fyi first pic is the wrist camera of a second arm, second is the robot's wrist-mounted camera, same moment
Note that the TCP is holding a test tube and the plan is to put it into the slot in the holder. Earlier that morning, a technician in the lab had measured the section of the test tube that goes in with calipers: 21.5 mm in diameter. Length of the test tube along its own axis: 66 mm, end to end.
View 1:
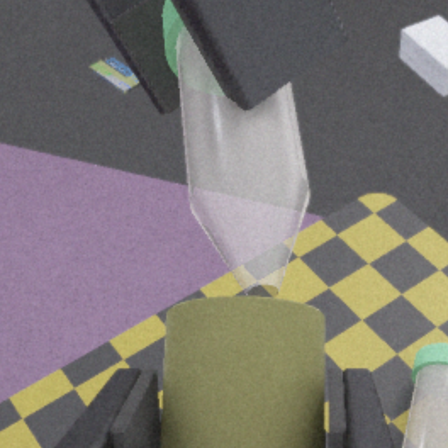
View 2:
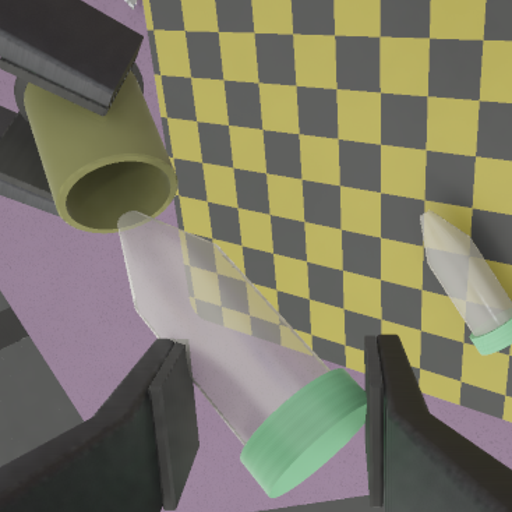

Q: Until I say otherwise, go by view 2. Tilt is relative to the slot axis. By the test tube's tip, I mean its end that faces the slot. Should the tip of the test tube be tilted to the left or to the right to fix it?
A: The tip should be tilted to the right.
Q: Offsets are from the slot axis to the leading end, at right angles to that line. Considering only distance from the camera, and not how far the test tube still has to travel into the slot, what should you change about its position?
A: Move it closer to the camera
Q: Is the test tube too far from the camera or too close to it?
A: Too far from the camera, by 3 mm.
